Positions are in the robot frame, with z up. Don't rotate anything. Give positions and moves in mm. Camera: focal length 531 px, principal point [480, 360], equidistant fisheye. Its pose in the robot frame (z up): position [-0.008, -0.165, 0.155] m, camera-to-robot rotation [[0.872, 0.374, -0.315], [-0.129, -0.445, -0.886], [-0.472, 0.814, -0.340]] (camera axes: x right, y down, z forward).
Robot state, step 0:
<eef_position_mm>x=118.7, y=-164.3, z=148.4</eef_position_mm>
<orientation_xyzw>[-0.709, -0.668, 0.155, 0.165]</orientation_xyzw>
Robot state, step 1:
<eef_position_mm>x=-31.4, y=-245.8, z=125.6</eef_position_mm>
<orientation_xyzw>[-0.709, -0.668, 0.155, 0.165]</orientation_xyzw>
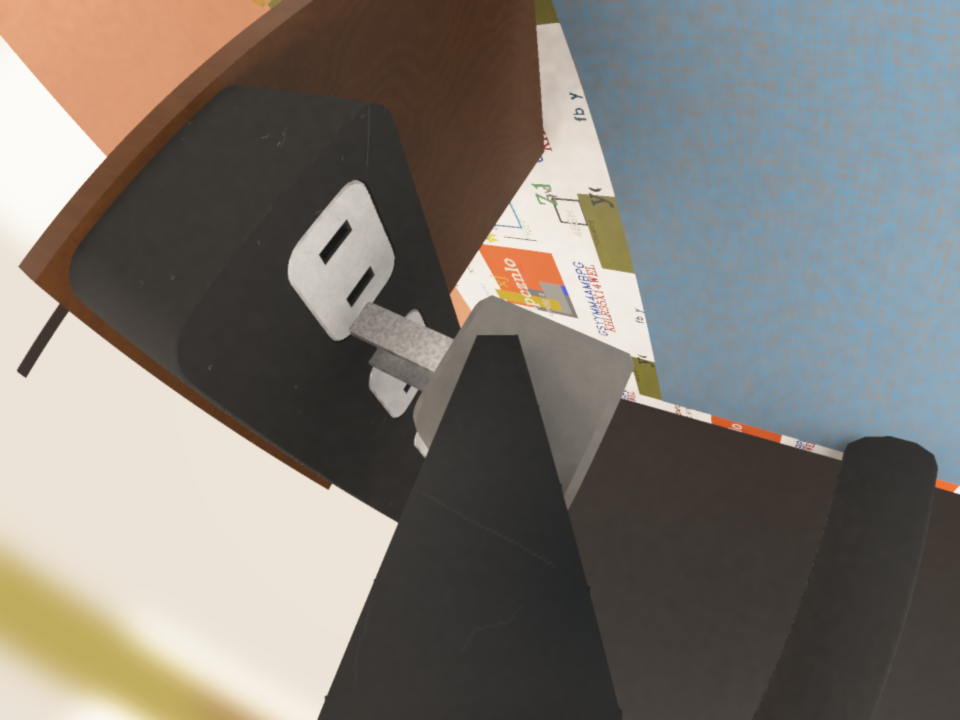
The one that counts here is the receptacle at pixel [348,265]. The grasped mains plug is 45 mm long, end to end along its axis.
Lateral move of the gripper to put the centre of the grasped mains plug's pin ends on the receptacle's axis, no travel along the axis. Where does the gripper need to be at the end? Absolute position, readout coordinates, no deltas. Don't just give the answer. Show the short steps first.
Now at x=-31.4, y=-245.8, z=125.6
Move by x=0.0, y=13.4, z=-5.1
x: -31.4 + 0.0 = -31.4
y: -245.8 + 13.4 = -232.4
z: 125.6 - 5.1 = 120.5
Final answer: x=-31.4, y=-232.4, z=120.5

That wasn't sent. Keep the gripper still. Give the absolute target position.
x=-31.4, y=-245.8, z=125.6

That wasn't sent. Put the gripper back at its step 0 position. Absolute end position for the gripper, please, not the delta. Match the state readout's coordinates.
x=118.7, y=-164.3, z=148.4
